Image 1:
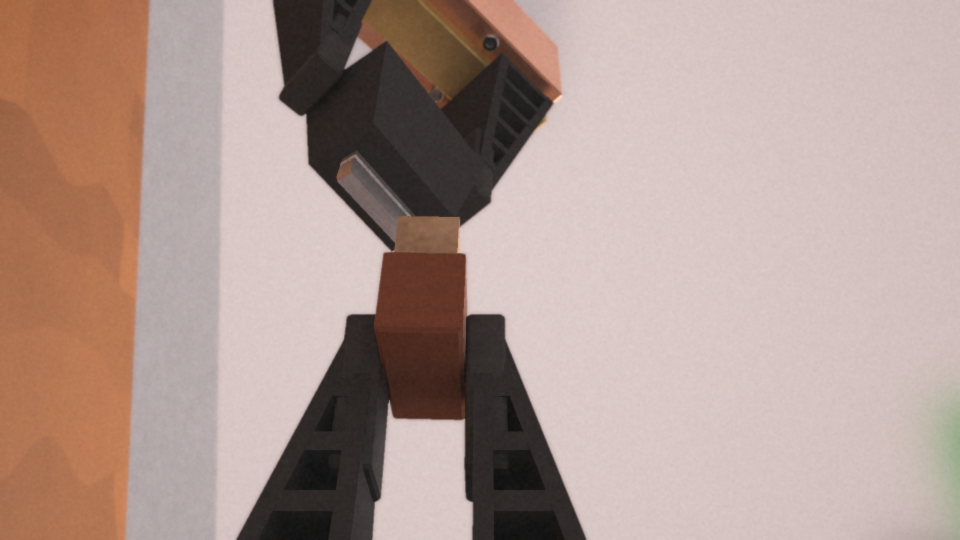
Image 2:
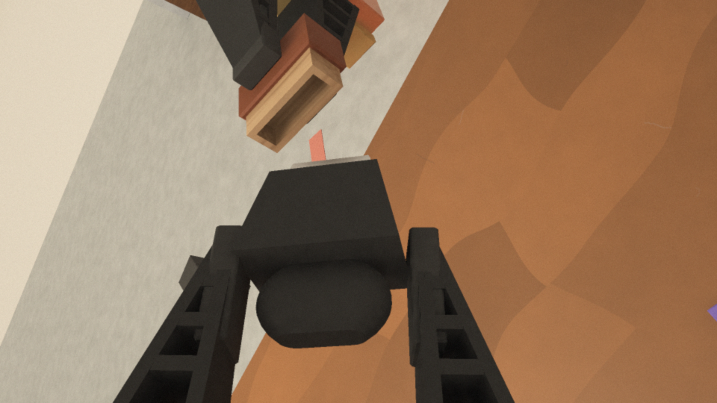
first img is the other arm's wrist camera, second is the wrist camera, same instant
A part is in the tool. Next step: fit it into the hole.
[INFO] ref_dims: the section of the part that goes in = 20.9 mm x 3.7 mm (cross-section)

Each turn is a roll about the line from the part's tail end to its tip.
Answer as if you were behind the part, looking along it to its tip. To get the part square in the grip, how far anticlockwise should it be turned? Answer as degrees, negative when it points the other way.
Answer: -11

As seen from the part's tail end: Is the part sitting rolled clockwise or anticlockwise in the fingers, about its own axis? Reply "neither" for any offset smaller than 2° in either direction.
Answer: Anticlockwise

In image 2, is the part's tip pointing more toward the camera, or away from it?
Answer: Away

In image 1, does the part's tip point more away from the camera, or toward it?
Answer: Toward

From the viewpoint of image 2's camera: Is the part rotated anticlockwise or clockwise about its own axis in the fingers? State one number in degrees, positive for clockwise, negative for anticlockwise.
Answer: -11

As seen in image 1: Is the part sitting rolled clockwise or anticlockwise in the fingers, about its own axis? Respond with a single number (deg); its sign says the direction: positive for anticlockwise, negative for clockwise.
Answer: -11
